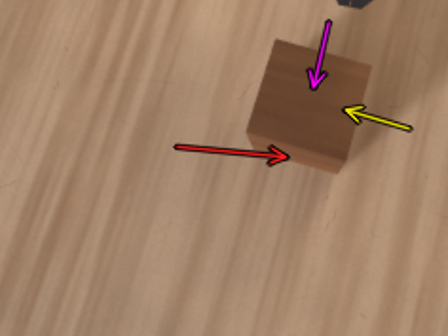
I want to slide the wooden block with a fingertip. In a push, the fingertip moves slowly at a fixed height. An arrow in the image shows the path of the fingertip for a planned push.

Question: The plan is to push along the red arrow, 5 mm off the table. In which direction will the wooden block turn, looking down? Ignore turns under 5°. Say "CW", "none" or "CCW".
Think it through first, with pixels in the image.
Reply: The push goes from [176, 146] to [285, 157].
In the image, it goes mostly right.
The center of mass is at [308, 111]. Projected to the push's height, it's at [307, 118].
The push's line passes below the center of mass.
Pushing right, below the center of mass, turns it counterclockwise.
Answer: CCW
